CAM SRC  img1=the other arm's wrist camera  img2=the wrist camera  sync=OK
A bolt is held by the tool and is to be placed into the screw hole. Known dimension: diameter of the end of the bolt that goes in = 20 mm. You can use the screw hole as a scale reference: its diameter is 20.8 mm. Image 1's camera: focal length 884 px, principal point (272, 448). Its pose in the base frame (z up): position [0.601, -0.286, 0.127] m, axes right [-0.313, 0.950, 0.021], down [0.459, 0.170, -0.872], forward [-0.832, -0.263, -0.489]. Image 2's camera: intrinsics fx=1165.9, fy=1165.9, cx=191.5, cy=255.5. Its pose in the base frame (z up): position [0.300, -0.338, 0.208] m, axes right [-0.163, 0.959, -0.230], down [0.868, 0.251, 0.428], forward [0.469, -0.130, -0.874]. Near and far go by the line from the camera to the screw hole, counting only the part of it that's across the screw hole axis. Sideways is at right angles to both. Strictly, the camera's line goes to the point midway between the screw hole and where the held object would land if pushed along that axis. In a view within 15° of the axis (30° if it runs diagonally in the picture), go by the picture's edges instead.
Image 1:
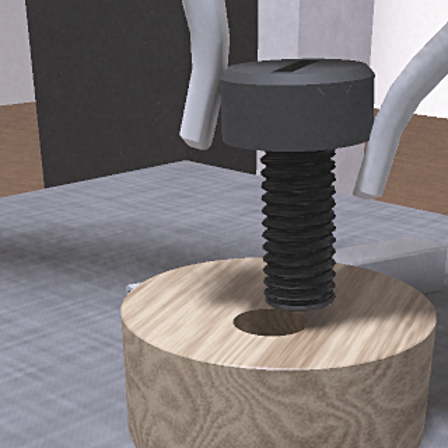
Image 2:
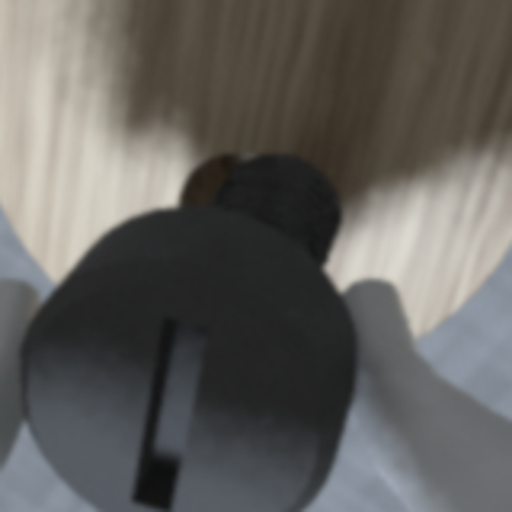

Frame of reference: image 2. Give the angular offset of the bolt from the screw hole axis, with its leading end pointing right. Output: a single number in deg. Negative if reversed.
2

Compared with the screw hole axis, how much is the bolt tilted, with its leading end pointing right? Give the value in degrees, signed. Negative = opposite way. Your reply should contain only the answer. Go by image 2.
2

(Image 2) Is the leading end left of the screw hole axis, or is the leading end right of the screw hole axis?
right

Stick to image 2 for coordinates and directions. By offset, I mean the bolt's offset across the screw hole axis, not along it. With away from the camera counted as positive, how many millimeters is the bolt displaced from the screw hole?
-6 mm

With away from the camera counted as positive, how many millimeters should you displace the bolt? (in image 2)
6 mm

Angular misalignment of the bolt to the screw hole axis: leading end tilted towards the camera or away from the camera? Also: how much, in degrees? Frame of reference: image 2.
towards, 1°

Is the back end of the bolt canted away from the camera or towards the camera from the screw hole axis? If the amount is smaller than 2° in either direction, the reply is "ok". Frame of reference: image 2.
ok
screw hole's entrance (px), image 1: (270, 322)
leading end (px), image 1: (299, 300)
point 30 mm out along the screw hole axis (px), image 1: (272, 213)
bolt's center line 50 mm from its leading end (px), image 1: (297, 108)
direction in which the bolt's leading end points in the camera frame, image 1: [0.03, 0.87, 0.49]
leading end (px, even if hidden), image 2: (280, 209)
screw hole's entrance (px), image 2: (239, 213)
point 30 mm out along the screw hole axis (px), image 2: (197, 298)
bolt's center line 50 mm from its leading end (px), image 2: (191, 375)
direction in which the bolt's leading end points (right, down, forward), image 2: [0.28, -0.43, 0.86]
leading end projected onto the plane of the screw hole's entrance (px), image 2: (286, 195)
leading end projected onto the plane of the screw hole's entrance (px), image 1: (299, 319)

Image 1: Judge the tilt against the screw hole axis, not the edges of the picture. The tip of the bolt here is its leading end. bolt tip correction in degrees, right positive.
-3
